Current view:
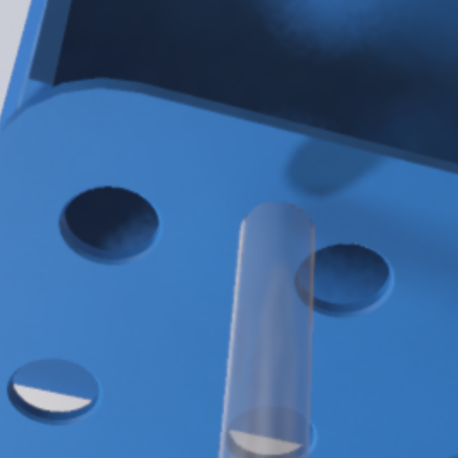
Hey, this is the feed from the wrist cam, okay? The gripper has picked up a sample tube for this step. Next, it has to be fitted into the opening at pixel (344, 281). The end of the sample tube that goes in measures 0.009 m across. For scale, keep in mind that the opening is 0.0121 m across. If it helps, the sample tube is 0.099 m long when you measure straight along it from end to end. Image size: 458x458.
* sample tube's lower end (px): (278, 227)
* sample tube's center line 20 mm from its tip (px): (270, 346)
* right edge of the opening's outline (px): (390, 279)
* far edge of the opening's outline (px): (345, 315)
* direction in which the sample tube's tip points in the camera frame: [0.02, -0.56, 0.83]
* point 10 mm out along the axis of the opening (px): (348, 336)
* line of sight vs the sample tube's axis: 41°
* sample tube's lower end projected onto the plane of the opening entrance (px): (277, 201)
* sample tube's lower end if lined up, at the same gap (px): (346, 307)

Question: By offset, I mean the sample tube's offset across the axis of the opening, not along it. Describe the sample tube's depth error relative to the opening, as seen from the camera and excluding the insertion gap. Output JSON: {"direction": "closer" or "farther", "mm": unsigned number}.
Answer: {"direction": "closer", "mm": 14}

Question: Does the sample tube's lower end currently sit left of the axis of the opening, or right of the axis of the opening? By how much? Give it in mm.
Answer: 8 mm left

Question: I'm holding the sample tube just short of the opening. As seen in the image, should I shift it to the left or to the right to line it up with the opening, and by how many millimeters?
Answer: To the right, 8 mm

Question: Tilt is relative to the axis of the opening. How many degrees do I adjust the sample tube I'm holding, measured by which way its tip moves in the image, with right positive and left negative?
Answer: -3°

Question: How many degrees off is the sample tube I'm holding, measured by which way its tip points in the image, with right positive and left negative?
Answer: 3°
